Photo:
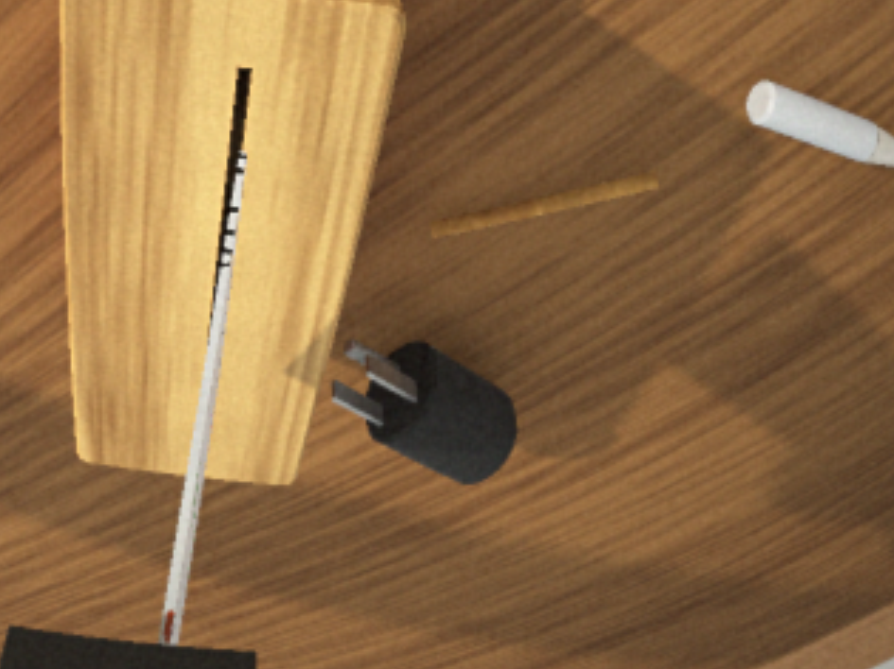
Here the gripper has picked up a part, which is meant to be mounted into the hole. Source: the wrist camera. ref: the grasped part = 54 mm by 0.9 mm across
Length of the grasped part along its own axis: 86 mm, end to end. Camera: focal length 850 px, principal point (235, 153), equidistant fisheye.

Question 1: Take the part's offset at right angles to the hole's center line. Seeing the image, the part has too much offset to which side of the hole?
The right

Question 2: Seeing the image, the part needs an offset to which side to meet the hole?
The left

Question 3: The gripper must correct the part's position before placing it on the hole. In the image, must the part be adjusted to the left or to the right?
To the left

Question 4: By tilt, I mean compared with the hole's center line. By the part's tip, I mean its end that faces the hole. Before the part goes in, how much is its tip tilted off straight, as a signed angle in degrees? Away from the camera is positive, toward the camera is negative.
-11.7°

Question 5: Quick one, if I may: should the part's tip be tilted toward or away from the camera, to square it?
Away

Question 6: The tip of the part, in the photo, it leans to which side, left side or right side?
right
